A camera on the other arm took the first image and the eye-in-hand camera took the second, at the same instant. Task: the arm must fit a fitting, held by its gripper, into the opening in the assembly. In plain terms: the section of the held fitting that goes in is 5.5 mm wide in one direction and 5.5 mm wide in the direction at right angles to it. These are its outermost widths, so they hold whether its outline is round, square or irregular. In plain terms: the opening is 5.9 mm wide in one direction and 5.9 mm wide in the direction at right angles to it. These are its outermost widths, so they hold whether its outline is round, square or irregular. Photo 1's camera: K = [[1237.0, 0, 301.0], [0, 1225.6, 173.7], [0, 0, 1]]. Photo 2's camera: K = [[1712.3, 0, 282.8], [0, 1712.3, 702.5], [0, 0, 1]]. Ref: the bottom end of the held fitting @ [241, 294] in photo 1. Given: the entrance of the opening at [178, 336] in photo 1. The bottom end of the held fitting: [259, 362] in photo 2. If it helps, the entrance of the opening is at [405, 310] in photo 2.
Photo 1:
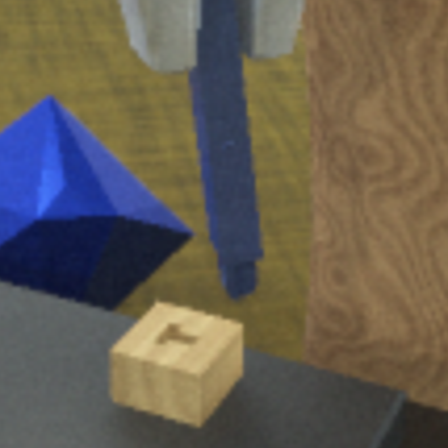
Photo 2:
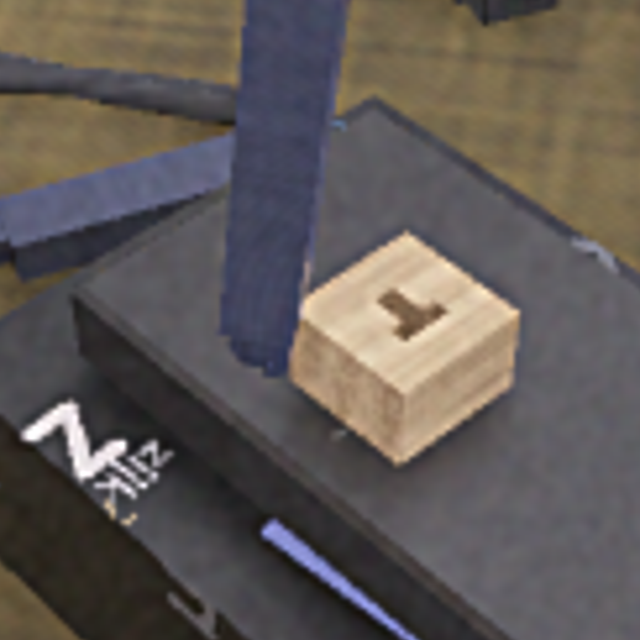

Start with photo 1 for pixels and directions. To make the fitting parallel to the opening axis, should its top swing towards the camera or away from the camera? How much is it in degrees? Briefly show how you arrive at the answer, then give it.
Tip at [241, 294]
30 mm back along its center line: [221, 125]
If it were straight, that would be at [245, 127]
The difference has a component of 3.2 px away from the camera
At about 2.71 px/mm, that's 3.2 / 2.71 = 1.2 mm
Its top leans asin(1.2 / 30) = 2° that way, so its tip points towards the camera
=> 2 degrees towards
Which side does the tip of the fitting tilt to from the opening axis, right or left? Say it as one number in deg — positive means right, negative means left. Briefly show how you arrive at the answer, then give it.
Tip at [241, 294]
30 mm back along its center line: [221, 125]
If it were straight, that would be at [245, 127]
The difference has a component of 23.8 px left
At about 6.61 px/mm, that's 23.8 / 6.61 = 3.6 mm
Its top leans asin(3.6 / 30) = 7° that way, so its tip points right
=> +7
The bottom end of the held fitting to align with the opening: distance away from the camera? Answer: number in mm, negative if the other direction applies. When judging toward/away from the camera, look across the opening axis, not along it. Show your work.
Photo 1: tip at [241, 294], opening at [178, 336]
Photo 2: tip at [259, 362], opening at [405, 310]
Let g be the gap along the axis, d the offset away from photo 1's camera, and s the offset to the right in photo 1
s ≈ 9.9 mm
In photo 1 it looks 6.7 mm out along the axis: 0.83 g + 0.56 d - 0.02 s = 6.7
In photo 2 it looks -5.2 mm out along the axis: 0.73 g - 0.65 d + 0.2 s = -5.2
Solving: g = 0.5 mm, d = 11.6 mm
=> -11.6
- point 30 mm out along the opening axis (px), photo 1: [177, 162]
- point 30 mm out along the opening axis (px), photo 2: [423, 25]
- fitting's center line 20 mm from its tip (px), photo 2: [277, 199]
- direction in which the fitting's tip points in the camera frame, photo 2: [-0.09, 0.48, 0.87]
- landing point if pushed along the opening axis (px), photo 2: [259, 365]
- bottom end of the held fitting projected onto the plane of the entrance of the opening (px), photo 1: [241, 296]
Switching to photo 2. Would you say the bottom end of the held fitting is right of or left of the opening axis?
left
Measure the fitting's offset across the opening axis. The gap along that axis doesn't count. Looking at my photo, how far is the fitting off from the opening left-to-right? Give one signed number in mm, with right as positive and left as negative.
-13.3 mm
